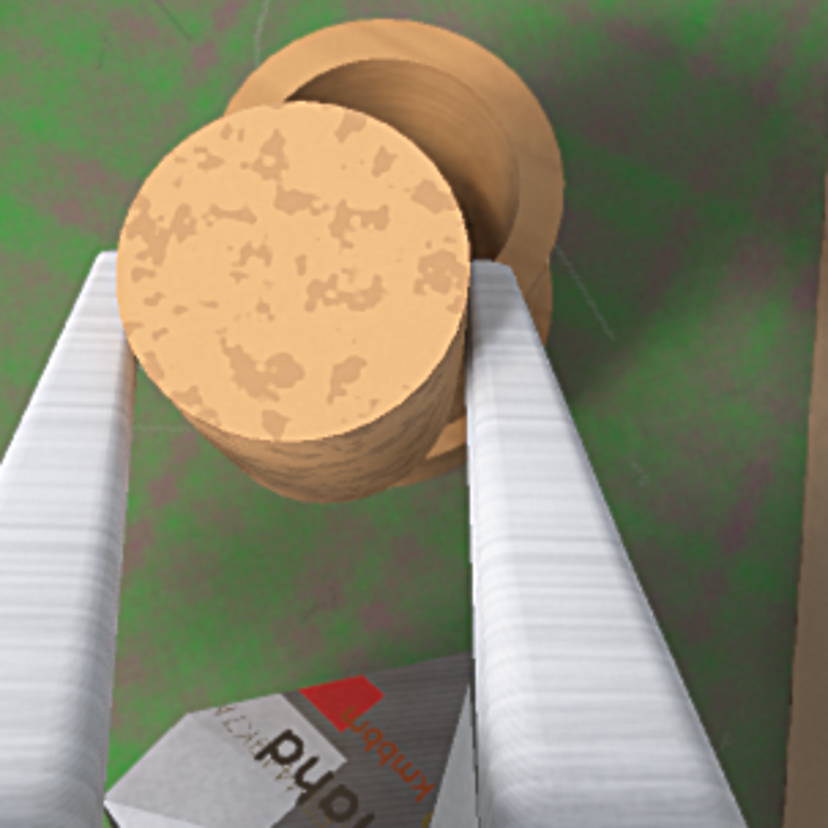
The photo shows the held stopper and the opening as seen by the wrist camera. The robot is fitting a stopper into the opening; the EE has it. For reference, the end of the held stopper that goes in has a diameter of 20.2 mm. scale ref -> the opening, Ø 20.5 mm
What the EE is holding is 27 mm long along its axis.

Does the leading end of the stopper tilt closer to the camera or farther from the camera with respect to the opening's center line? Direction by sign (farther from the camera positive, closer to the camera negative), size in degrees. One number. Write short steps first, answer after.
Leading end at (329, 379)
20 mm back along its center line: (303, 301)
If it were straight, that would be at (331, 299)
The difference has a component of 3.4 px closer to the camera
At about 15.17 px/mm, that's 3.4 / 15.17 = 0.2 mm
Its top leans asin(0.2 / 20) = 1° that way, so its leading end points farther from the camera
=> 1
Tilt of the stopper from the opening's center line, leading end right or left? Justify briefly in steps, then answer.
Leading end at (329, 379)
20 mm back along its center line: (303, 301)
If it were straight, that would be at (331, 299)
The difference has a component of 27.8 px left
At about 15.81 px/mm, that's 27.8 / 15.81 = 1.8 mm
Its top leans asin(1.8 / 20) = 5° that way, so its leading end points right
=> Right
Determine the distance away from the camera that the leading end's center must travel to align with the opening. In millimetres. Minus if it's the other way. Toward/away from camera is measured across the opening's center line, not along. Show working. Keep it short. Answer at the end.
Leading end at (329, 379), opening at (385, 182)
Gap along the axis ≈ 3.6 mm
Pushed straight in, it lands at (329, 391)
Its miss has a component of 211.7 px closer to the camera
Scale that way ≈ 12.81 px/mm
Offset = 211.7 / 12.81 = 16.5 mm
=> 16.5
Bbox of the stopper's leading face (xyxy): [206, 260, 454, 502]
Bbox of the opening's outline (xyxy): [251, 59, 519, 311]
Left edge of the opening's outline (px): (251, 174)
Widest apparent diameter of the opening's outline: 269 px
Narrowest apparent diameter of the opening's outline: 252 px
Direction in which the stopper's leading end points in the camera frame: [0.04, 0.33, 0.94]
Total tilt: 5°
